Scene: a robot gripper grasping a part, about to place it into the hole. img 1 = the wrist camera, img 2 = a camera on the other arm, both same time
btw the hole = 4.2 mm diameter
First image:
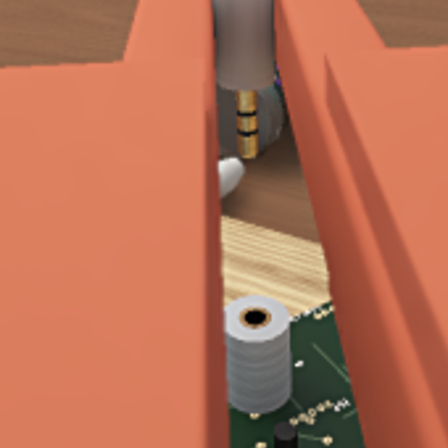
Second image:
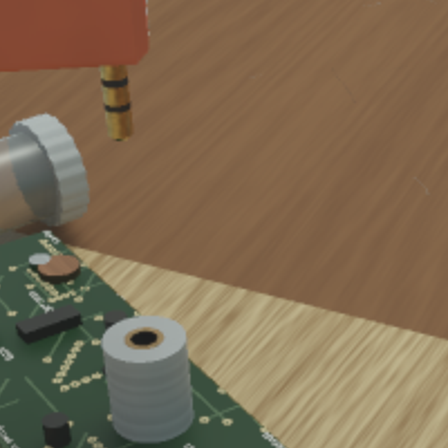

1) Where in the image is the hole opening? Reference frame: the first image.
(255, 317)
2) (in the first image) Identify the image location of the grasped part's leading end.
(248, 154)
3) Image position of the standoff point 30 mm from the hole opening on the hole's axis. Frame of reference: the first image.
(249, 168)
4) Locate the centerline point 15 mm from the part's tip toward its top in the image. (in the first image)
(245, 73)
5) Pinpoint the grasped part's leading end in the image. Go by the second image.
(121, 137)
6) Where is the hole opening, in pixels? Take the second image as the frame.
(144, 338)
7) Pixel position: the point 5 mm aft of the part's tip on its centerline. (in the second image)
(117, 102)
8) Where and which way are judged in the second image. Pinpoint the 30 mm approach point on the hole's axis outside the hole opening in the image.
(123, 155)
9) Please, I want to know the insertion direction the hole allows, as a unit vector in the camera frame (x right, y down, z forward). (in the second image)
[0.01, 0.78, 0.62]
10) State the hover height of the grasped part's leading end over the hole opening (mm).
32.7
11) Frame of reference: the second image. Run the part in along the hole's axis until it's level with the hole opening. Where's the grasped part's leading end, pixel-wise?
(144, 338)
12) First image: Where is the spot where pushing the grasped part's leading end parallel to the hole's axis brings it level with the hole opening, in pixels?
(254, 317)
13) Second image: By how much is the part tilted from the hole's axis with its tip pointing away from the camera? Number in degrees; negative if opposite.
0.0
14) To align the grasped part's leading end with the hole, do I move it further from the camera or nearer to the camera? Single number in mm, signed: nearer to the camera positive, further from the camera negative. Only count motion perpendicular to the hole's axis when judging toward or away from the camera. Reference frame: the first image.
0.0
